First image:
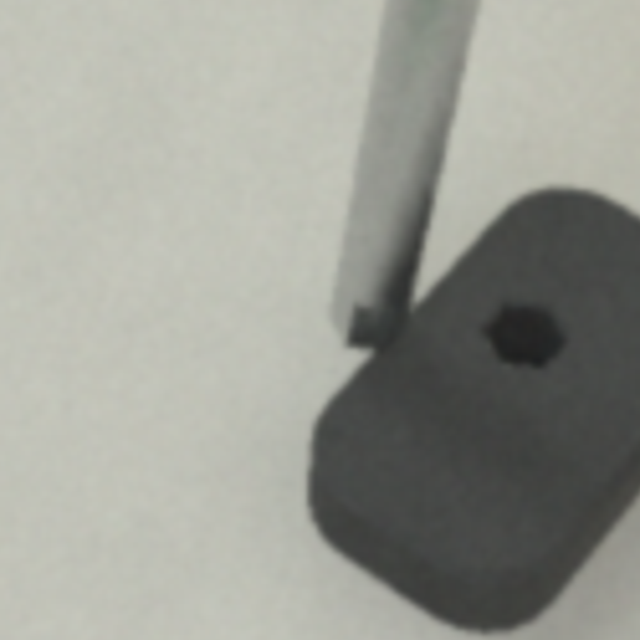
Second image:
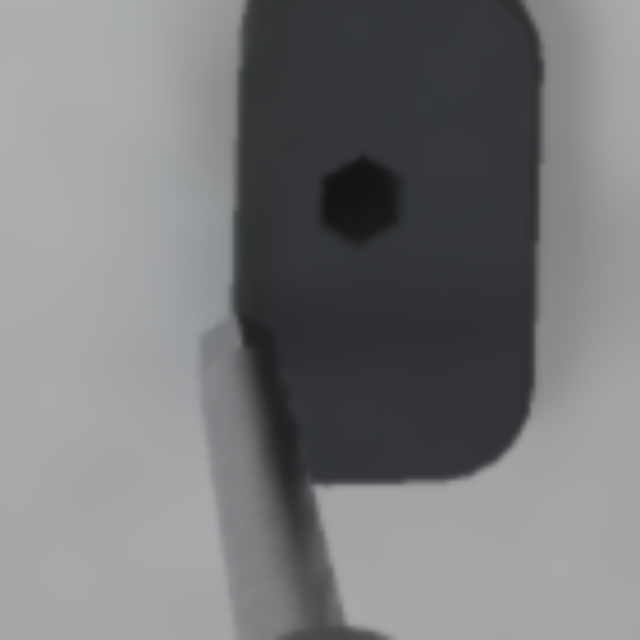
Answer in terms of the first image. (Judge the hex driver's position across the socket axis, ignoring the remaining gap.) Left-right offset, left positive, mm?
20.0 mm
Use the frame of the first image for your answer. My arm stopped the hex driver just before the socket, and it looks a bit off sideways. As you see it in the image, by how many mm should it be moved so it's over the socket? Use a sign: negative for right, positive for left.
-20.0 mm
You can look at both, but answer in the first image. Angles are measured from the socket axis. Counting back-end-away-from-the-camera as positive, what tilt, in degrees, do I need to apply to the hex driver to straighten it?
-2 degrees
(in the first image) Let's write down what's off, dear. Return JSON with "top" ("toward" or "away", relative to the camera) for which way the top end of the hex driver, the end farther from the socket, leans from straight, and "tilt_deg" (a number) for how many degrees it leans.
{"top": "away", "tilt_deg": 2}
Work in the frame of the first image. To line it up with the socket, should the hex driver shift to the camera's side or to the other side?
the other side
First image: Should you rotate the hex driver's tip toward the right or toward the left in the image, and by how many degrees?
Toward the right, 3°
